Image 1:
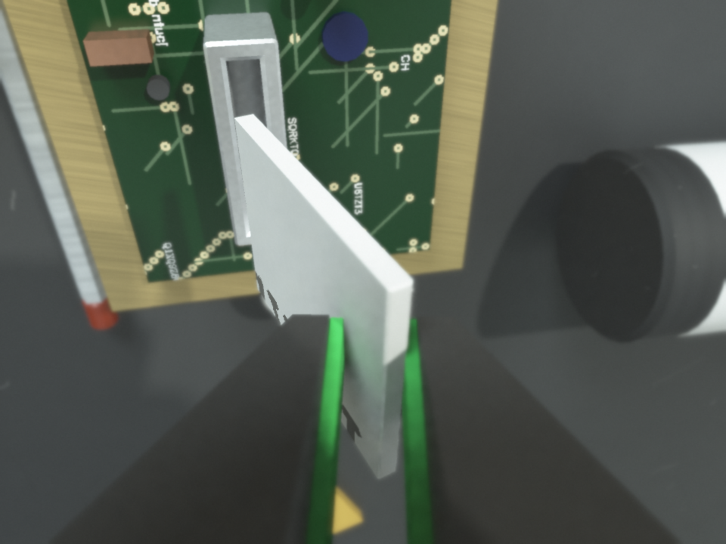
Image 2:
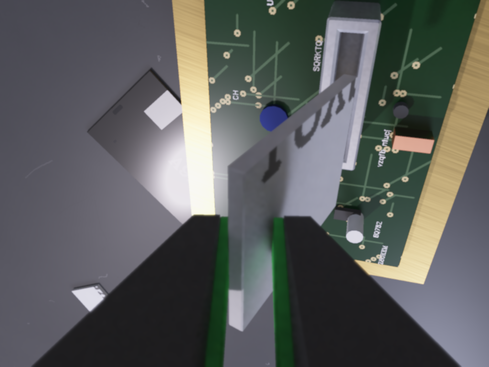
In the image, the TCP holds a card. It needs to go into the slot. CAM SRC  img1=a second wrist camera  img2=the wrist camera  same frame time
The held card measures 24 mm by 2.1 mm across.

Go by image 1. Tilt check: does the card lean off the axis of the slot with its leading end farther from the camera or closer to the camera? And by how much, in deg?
1° closer
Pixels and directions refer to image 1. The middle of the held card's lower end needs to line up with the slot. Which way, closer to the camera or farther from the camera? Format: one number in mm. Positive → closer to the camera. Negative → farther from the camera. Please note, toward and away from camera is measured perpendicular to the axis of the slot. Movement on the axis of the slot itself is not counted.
-0.6
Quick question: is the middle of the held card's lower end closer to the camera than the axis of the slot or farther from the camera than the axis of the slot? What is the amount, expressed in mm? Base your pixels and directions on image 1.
0.6 mm closer
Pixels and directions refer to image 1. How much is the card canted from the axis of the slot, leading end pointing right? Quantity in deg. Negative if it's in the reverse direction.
-18
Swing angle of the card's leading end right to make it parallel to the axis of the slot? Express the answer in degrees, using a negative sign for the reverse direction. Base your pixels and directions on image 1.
+18
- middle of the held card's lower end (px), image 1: (255, 209)
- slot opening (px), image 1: (254, 154)
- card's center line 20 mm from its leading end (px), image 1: (329, 309)
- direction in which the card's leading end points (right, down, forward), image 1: [-0.49, -0.56, 0.68]
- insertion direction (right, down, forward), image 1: [-0.20, -0.60, 0.78]
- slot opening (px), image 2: (342, 102)
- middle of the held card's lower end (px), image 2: (339, 145)
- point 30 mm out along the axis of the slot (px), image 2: (329, 190)
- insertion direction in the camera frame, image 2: [0.24, -0.56, 0.79]
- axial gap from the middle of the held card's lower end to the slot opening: 16.1 mm
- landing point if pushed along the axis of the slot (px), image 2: (345, 105)
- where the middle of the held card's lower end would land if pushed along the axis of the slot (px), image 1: (249, 151)
